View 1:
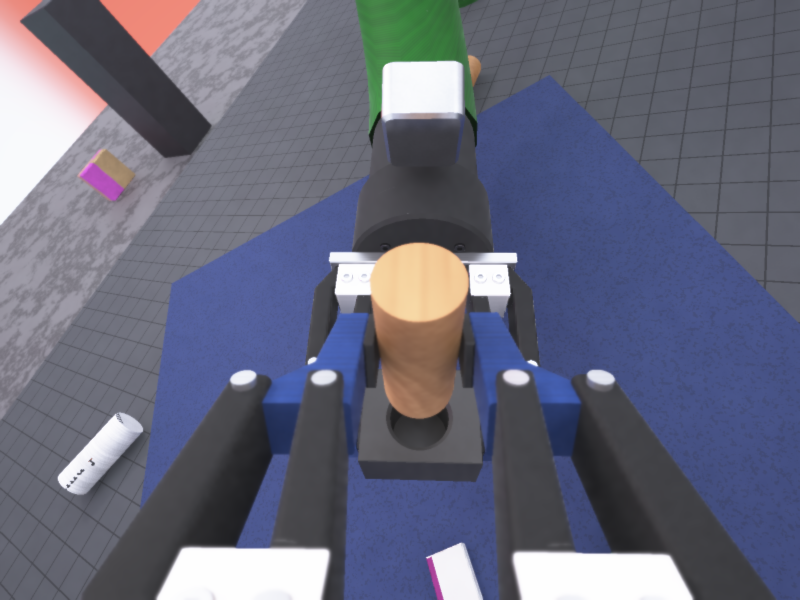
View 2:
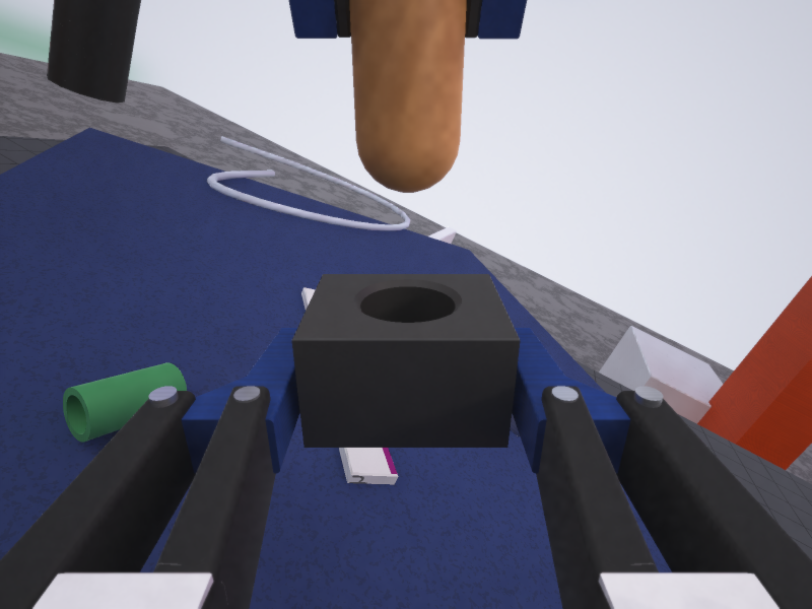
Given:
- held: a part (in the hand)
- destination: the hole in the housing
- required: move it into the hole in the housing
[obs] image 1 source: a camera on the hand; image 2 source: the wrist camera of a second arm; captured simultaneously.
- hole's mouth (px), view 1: [419, 416]
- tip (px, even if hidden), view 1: [418, 396]
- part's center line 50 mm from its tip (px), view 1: [418, 305]
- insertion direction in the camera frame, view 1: [0.04, 0.56, 0.83]
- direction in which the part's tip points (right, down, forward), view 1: [0.03, 0.58, 0.82]
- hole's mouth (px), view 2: [407, 298]
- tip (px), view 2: [408, 190]
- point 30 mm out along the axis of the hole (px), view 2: [408, 156]
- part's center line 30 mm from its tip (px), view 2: [408, 18]
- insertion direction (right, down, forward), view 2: [0.00, 0.91, 0.41]
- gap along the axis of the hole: 23 mm
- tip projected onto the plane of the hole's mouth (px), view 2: [407, 295]
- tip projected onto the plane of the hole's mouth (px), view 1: [419, 422]
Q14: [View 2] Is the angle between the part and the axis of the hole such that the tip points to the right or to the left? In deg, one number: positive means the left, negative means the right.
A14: -0.2
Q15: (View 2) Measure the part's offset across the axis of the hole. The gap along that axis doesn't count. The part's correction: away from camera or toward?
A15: Toward the camera.
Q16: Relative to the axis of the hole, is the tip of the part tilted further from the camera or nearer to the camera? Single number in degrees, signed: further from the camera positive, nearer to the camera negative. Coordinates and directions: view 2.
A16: +0.9
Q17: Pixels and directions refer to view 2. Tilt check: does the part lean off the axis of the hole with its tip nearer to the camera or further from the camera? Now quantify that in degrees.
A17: further, 0.9°
